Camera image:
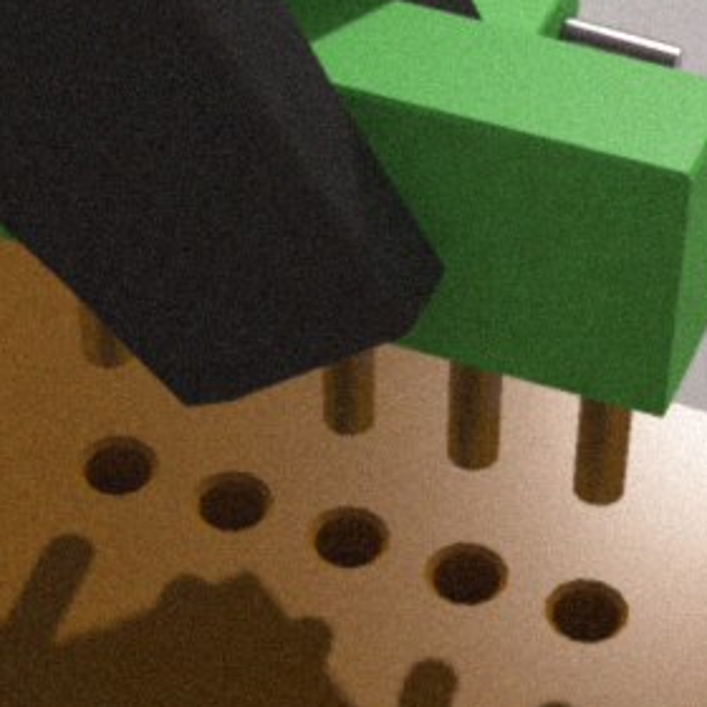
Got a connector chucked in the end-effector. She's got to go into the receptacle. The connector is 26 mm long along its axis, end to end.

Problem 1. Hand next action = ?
Tilt the connector's rear end 4 deg toward the viewer, pivoting on its lower end. Shift the connector 1.7 mm toward the viewer. Then push it straight in.
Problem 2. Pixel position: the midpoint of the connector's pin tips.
(349, 418)
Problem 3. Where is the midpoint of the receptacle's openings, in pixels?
(348, 537)
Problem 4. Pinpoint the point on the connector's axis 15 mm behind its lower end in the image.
(346, 212)
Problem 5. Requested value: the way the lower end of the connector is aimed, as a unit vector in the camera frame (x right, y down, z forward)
[-0.06, 0.62, 0.78]
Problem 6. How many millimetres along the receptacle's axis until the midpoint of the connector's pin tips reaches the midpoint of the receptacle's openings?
8.8 mm
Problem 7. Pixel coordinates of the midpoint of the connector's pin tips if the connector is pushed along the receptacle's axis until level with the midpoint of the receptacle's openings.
(350, 517)
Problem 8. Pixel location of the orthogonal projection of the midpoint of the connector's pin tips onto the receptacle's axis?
(347, 438)
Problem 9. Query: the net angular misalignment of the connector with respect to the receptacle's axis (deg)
4 deg
